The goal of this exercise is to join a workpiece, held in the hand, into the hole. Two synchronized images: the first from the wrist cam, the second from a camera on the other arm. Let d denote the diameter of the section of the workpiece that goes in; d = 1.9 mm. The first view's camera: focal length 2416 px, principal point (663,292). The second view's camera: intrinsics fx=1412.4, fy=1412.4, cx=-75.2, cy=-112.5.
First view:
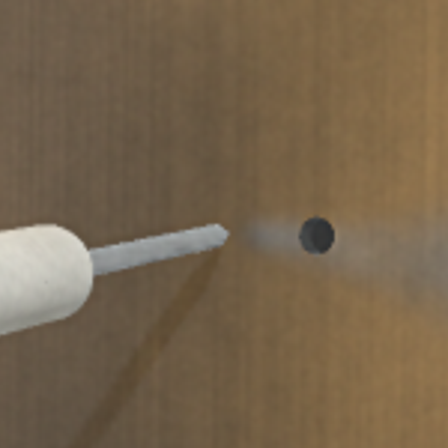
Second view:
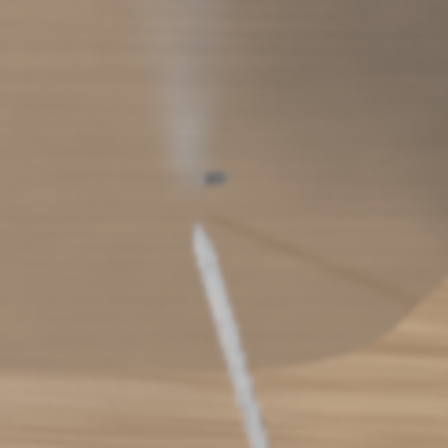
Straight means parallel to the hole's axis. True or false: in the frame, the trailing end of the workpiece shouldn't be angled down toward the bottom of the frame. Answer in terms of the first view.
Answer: True
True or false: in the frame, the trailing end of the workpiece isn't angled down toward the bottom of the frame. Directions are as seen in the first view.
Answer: False
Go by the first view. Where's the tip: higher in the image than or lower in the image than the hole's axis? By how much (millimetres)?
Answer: higher, 0.1 mm
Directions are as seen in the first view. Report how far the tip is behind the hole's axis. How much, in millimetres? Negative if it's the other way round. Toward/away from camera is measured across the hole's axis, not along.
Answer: 7.6
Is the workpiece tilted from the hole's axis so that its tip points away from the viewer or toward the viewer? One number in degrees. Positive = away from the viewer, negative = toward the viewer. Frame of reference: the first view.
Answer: 6
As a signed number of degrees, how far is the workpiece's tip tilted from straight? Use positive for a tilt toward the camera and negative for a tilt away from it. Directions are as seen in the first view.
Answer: -6°
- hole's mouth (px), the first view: (316,235)
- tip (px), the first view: (226,233)
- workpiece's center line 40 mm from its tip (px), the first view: (37,274)
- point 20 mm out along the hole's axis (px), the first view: (213,234)
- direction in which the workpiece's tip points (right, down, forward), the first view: [0.15, -0.10, 0.98]
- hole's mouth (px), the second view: (214,178)
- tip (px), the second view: (196,223)
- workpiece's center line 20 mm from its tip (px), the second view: (249,407)
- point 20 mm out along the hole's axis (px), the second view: (248,375)
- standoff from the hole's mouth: 1.6 mm
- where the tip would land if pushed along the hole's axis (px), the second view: (194,209)
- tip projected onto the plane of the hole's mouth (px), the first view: (234,233)
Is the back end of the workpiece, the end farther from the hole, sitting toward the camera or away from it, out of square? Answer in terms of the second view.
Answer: Toward the camera
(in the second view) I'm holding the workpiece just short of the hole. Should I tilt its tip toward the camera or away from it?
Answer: Toward the camera.
